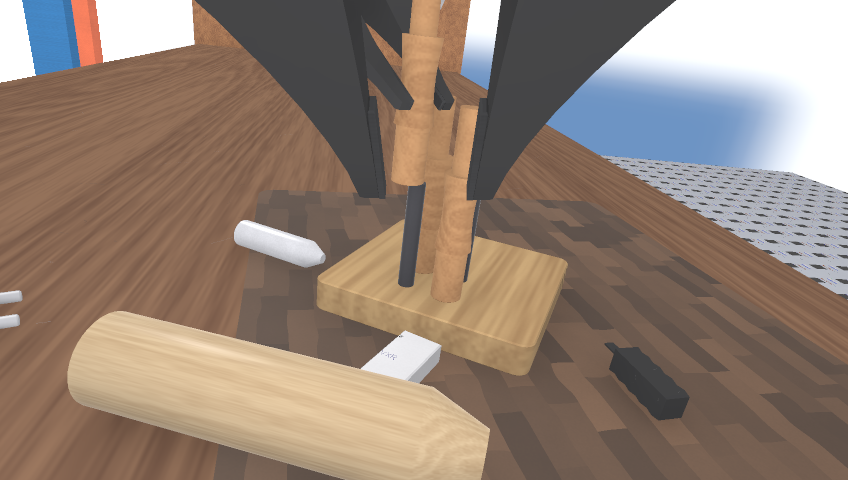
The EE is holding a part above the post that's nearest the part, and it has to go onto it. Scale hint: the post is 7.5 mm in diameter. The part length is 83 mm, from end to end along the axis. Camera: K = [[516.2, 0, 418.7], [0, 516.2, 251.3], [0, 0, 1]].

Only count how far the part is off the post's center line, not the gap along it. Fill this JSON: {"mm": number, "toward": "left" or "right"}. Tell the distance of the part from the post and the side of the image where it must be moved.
{"mm": 4.3, "toward": "right"}

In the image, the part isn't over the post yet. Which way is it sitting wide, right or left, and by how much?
Left, 4.3 mm

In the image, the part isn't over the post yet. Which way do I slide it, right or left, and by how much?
Right, 4.3 mm

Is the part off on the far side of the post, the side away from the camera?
No
